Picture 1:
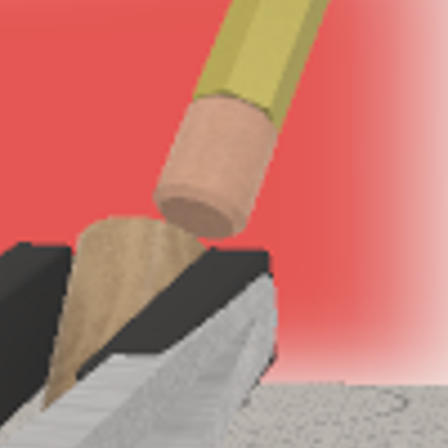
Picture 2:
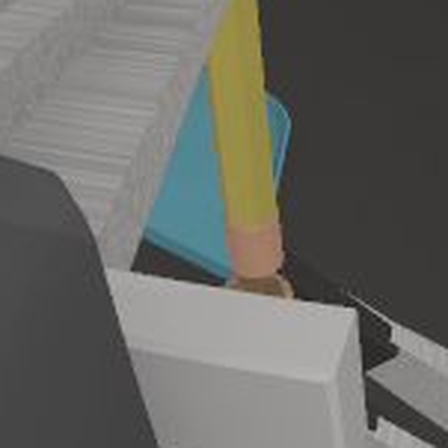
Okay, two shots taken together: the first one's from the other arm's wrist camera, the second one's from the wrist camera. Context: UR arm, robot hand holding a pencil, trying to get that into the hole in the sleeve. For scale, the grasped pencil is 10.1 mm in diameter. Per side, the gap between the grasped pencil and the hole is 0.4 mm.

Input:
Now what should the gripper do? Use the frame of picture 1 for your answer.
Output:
Tilt the pencil's back end 9 degrees left and 4 degrees away from the camera, pivoting on its leading end. Move the pencil 4.4 mm left and 1.7 mm away from the camera. Then push it straight in.
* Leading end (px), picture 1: [196, 218]
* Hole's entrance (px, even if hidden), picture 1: [145, 250]
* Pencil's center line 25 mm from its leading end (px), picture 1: [271, 26]
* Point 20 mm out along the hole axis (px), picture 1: [180, 90]
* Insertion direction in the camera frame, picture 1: [-0.08, 0.93, -0.36]
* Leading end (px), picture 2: [256, 264]
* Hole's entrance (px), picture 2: [255, 296]
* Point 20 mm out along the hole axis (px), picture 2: [237, 223]
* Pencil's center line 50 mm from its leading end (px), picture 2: [228, 21]
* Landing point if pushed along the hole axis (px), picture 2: [259, 276]
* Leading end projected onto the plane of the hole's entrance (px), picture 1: [190, 250]

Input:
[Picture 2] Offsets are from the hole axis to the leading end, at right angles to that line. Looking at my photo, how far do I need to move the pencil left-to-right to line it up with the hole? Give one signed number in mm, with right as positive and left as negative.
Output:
-1.7 mm

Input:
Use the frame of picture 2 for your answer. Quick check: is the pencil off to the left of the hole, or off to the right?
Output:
It's off to the right.
